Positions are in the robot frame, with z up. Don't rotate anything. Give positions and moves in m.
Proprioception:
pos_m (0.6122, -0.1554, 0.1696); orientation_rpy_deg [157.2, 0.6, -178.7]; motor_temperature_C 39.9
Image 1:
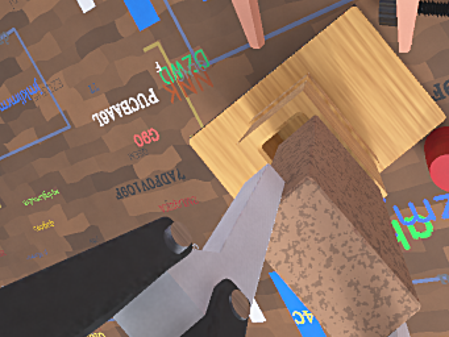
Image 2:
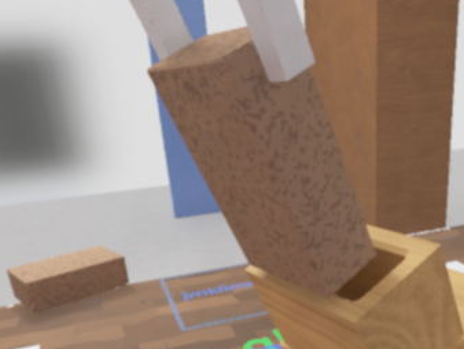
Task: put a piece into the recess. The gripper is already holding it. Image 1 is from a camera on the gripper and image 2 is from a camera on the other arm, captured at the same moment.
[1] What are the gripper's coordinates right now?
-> (0.6122, -0.1554, 0.1696)

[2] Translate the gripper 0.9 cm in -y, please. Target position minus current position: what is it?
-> (0.0000, -0.0090, 0.0000)
